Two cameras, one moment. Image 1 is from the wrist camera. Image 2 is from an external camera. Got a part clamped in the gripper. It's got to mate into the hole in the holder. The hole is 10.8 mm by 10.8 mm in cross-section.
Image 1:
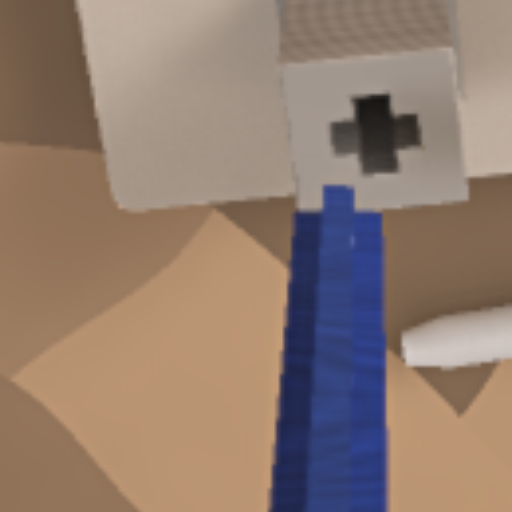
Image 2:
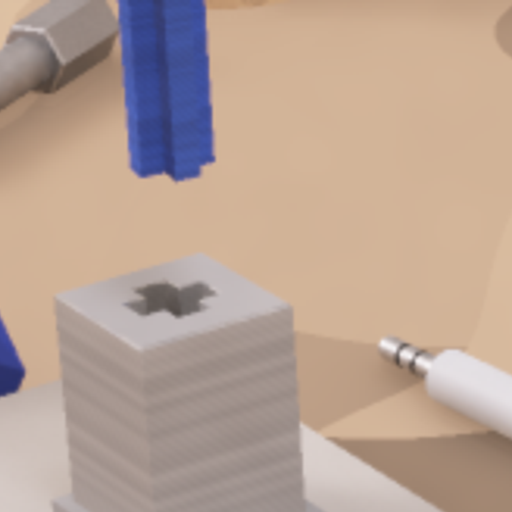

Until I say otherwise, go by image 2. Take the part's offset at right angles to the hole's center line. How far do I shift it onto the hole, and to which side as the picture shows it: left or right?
1.3 mm to the left

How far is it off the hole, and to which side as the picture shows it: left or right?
1.3 mm to the right

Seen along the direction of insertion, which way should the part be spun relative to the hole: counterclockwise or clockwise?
It should be spun counterclockwise.

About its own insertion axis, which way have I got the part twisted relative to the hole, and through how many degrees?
Clockwise, through 7 degrees.

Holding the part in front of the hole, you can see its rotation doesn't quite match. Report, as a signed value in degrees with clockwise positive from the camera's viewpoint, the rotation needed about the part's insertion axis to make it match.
-7 degrees

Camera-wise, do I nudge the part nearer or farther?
farther

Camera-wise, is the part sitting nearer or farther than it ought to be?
nearer

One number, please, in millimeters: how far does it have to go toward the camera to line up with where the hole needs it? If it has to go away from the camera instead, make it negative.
-4.3 mm
